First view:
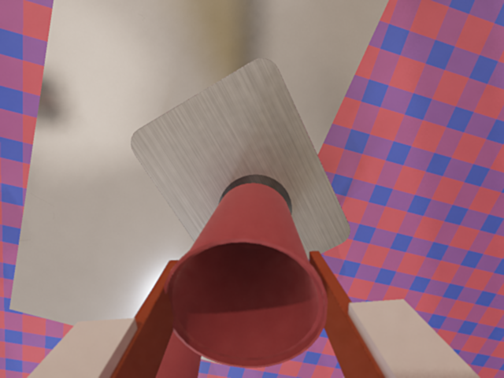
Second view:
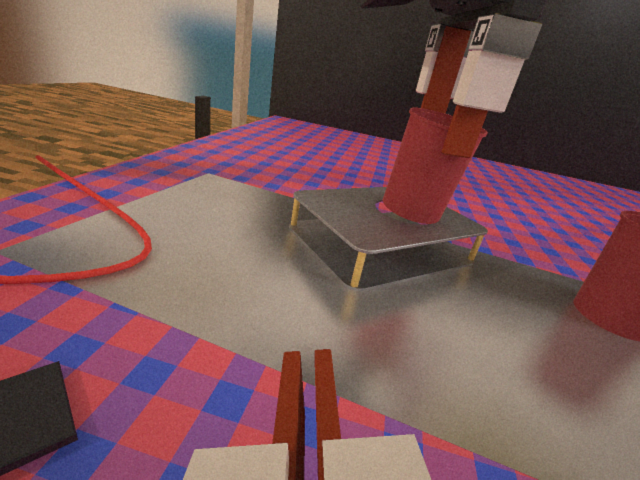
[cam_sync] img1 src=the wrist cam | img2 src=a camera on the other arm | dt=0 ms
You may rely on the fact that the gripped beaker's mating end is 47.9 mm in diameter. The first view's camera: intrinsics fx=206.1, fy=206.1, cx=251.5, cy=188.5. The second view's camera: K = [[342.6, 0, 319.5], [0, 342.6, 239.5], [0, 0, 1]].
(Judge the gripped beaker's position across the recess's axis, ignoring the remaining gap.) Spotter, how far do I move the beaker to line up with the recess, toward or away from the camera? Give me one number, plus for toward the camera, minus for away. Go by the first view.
+3.3 mm

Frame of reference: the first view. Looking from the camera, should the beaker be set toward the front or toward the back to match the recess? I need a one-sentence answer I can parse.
It should be set toward the front.

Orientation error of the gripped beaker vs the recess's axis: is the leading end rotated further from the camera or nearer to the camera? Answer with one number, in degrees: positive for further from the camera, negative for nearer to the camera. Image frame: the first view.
-3

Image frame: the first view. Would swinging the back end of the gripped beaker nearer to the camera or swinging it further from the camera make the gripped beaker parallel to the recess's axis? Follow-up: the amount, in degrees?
nearer, 3 degrees

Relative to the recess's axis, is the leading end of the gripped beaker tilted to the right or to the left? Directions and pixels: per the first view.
right

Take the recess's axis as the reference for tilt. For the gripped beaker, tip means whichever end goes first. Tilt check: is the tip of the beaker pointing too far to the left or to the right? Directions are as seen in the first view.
right

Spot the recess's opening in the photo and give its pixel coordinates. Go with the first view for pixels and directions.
(255, 211)

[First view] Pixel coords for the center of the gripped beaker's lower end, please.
(253, 218)

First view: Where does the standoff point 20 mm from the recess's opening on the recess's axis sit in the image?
(256, 223)

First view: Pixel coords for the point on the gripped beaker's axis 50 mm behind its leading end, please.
(248, 269)

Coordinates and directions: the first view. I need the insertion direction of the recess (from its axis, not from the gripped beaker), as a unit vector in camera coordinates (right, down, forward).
[-0.03, -0.24, 0.97]

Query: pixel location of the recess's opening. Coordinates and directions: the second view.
(405, 210)

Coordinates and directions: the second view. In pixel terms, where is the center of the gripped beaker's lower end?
(411, 208)

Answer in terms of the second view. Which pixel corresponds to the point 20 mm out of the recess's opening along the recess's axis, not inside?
(412, 187)

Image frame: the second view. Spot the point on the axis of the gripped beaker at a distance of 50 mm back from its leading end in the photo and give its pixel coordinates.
(436, 148)

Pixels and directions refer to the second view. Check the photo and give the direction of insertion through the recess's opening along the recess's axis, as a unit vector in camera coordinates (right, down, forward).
[-0.16, 0.87, 0.46]

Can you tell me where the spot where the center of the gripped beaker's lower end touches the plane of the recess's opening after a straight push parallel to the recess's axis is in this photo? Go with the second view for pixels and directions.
(409, 212)

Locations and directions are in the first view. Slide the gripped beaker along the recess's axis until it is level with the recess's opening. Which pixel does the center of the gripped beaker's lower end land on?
(253, 216)

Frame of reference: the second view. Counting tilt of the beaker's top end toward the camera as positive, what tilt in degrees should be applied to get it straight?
-3°

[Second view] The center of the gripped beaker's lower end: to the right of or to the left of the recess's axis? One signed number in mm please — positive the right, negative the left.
+3.8

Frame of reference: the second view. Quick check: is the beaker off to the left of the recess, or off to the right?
It's off to the right.
